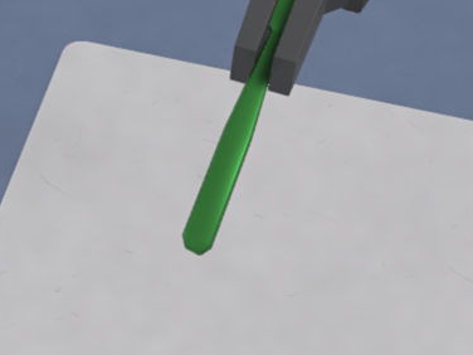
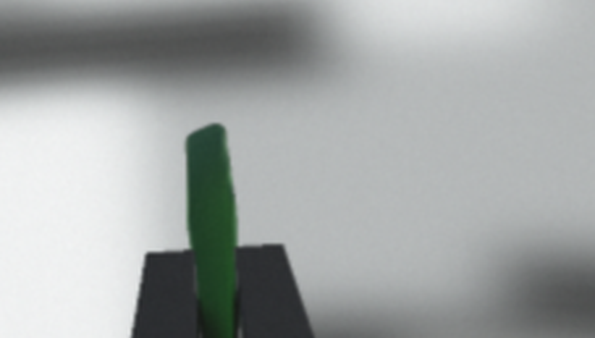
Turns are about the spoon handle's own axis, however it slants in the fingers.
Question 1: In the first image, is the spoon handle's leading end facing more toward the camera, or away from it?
Toward

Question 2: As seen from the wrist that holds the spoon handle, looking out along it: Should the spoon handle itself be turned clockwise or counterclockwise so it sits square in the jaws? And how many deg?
Clockwise, 19°

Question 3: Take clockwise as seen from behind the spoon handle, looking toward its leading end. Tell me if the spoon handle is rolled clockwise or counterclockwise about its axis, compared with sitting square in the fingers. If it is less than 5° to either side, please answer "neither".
Counterclockwise

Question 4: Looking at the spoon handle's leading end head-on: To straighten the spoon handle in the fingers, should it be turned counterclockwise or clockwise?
Counterclockwise

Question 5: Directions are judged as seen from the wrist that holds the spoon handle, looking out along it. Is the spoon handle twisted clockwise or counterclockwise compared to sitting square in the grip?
Counterclockwise
